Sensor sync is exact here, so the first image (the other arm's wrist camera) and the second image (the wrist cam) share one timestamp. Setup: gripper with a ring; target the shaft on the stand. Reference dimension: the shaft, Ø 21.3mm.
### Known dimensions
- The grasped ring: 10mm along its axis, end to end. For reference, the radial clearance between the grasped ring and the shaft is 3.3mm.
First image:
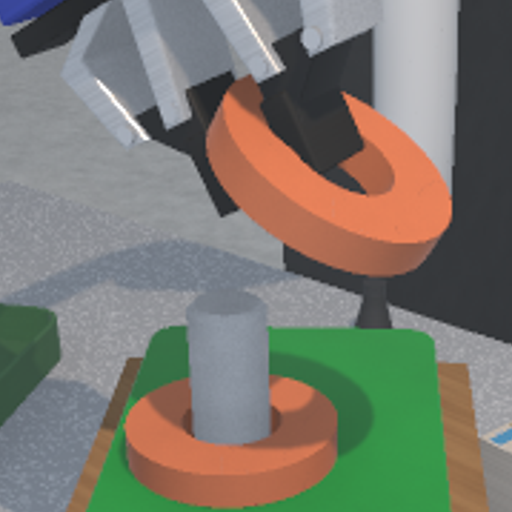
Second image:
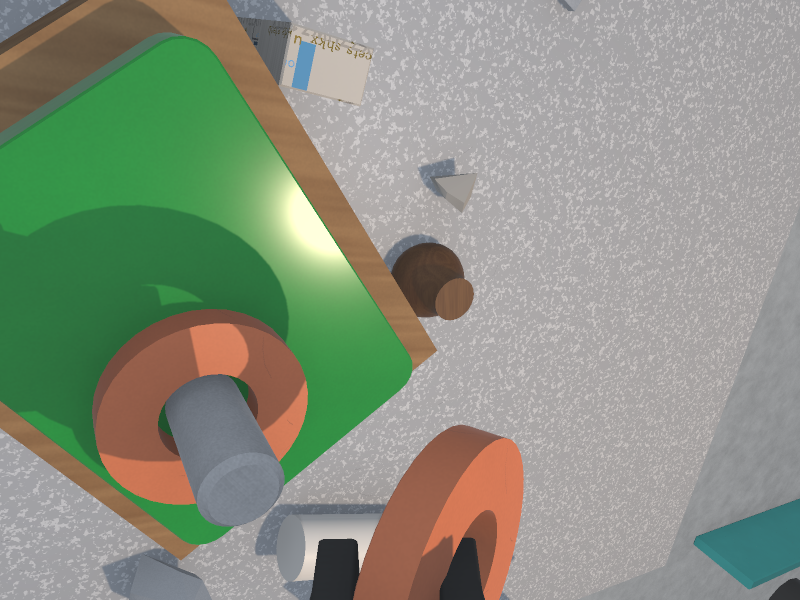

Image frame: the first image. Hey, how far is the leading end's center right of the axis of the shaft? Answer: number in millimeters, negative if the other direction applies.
24.0
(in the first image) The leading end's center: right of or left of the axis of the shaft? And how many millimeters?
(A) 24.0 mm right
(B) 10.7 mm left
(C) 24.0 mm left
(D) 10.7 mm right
A
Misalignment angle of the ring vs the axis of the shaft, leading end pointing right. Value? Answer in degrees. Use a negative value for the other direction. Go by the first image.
-26
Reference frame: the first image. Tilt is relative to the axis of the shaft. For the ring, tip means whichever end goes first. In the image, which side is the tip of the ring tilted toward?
Left
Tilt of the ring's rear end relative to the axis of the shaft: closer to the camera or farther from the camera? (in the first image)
closer
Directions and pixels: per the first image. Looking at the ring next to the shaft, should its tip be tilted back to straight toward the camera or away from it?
Its tip should be tilted back toward the camera.
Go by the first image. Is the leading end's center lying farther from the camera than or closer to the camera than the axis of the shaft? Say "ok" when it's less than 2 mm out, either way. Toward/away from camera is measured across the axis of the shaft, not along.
closer
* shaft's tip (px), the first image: [226, 301]
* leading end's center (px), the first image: [321, 188]
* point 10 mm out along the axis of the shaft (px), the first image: [225, 265]
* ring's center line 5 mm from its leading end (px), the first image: [331, 172]
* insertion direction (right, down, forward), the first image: [0.00, 0.86, 0.52]
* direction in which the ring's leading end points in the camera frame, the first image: [-0.45, 0.62, 0.64]
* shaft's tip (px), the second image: [244, 495]
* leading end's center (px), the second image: [426, 557]
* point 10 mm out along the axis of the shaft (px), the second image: [256, 522]
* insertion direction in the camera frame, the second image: [-0.47, -0.38, 0.80]
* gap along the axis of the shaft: 35.5 mm
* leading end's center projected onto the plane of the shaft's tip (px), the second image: [357, 460]
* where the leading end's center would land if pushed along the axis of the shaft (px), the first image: [321, 328]
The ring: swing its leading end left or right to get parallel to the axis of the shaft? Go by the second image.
right
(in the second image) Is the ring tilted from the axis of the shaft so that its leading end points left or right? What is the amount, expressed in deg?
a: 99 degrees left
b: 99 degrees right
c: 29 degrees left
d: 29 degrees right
c
